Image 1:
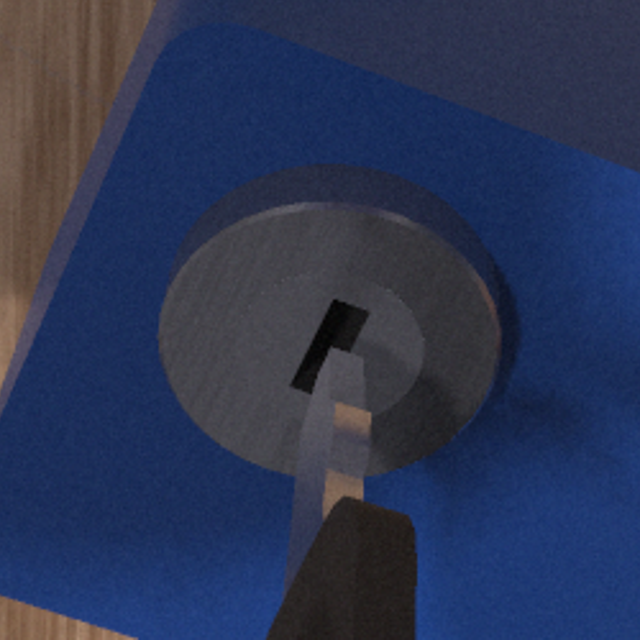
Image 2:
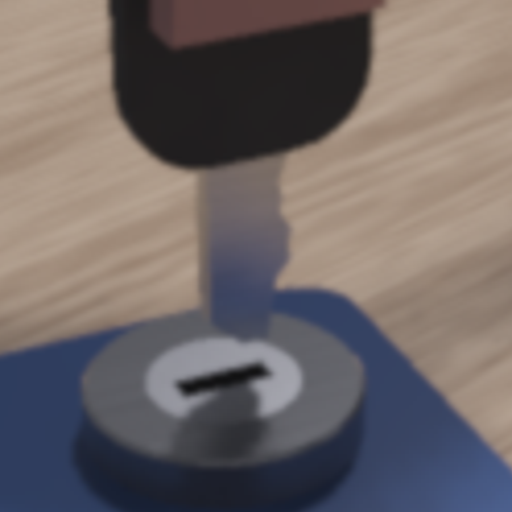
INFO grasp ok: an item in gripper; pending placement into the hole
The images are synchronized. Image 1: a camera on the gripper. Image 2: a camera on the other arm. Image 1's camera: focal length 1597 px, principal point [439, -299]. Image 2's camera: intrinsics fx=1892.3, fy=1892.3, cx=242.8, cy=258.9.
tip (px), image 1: [341, 365]
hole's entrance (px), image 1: [329, 349]
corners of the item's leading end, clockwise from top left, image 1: [330, 347], [363, 358], [351, 384], [318, 373]
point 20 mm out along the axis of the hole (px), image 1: [309, 563]
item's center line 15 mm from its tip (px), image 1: [327, 528]
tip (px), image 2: [249, 334]
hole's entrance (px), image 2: [223, 379]
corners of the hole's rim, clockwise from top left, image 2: [172, 382], [261, 360], [274, 376], [184, 399]
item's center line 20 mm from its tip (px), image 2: [245, 143]
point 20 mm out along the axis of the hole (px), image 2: [218, 193]
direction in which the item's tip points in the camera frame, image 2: [0.02, 0.87, 0.49]
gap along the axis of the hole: 4 mm
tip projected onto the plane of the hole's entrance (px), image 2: [250, 374]
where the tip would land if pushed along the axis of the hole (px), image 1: [344, 324]
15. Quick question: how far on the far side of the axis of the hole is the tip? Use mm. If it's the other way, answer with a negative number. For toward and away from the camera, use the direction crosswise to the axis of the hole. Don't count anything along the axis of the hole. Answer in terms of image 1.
-2
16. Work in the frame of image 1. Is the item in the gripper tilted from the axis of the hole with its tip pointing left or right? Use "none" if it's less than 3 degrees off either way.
none
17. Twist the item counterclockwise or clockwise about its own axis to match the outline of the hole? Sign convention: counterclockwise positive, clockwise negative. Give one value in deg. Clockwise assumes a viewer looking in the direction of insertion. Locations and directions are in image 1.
-1
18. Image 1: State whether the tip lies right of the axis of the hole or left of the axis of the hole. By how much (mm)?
1 mm right
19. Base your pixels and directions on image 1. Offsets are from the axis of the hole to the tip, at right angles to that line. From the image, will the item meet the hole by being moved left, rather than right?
Yes
